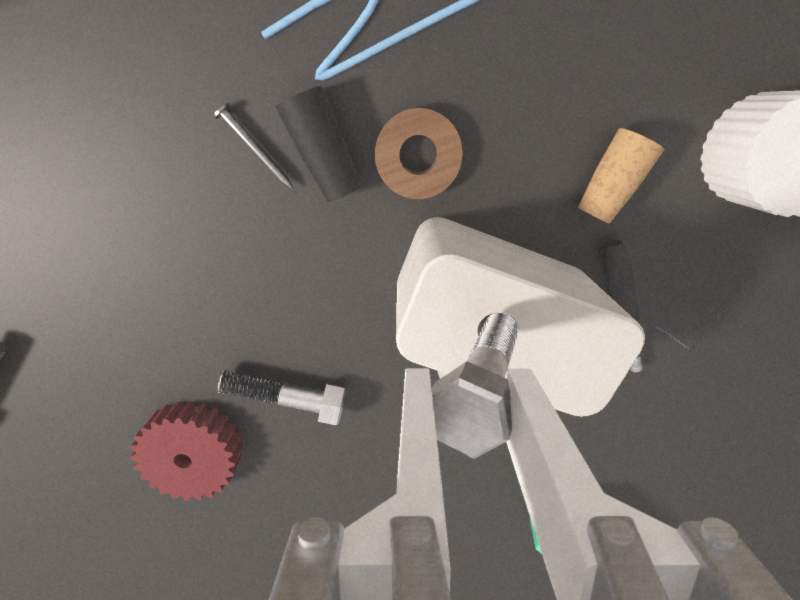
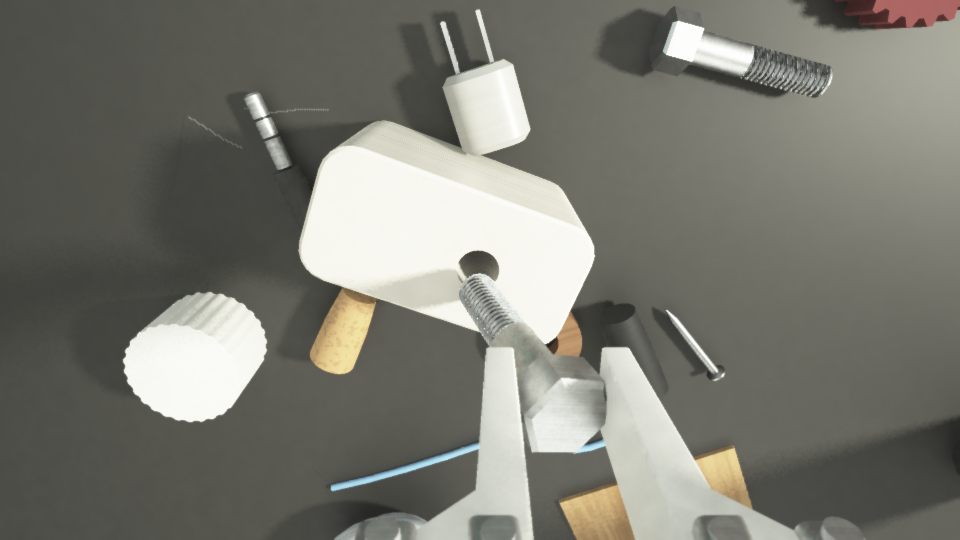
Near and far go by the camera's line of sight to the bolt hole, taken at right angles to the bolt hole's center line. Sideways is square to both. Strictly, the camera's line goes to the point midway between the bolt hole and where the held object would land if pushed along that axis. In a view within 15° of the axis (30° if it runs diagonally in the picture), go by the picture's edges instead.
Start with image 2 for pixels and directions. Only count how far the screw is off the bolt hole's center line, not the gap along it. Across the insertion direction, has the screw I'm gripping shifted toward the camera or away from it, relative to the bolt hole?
It has shifted away from the camera.
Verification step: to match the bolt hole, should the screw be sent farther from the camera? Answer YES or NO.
NO
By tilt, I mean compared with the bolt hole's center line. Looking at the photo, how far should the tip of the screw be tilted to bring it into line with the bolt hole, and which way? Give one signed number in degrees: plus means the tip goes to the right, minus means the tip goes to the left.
19°
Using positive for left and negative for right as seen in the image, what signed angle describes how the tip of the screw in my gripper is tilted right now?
19°
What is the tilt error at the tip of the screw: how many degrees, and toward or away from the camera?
3° toward the camera
